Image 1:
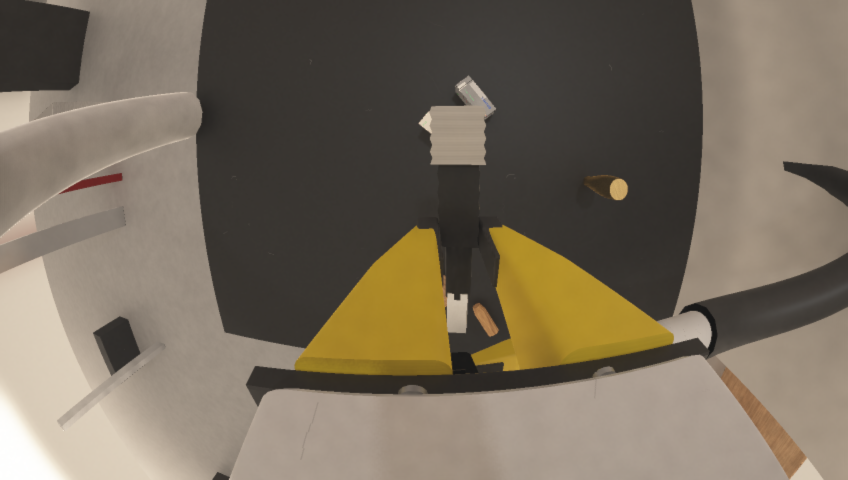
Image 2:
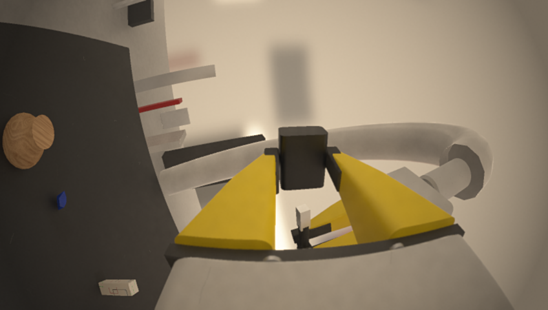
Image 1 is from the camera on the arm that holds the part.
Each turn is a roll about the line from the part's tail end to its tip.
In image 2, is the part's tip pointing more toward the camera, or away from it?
Toward
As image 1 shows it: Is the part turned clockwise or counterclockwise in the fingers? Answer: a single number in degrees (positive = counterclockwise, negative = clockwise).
-10
